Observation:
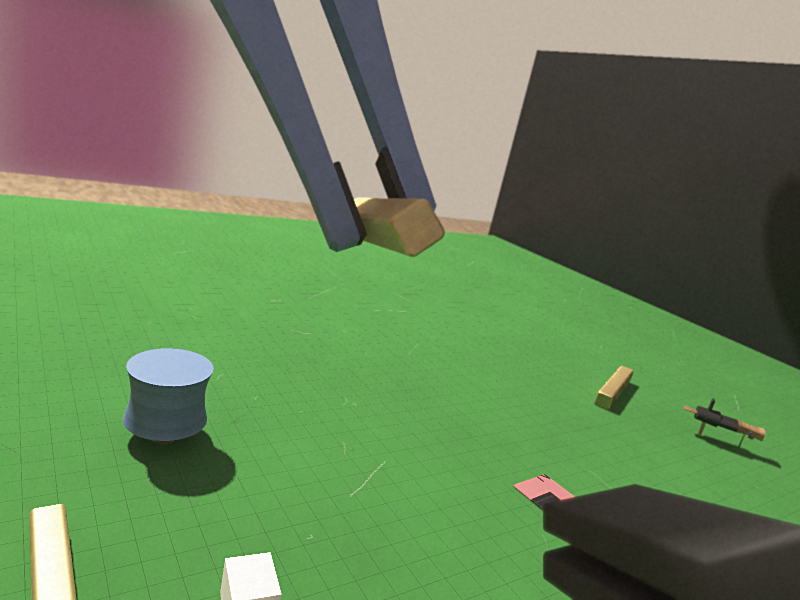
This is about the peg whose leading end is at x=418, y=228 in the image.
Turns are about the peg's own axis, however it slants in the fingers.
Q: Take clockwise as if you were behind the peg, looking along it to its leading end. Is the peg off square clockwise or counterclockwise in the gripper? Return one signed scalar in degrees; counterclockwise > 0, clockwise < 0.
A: -15
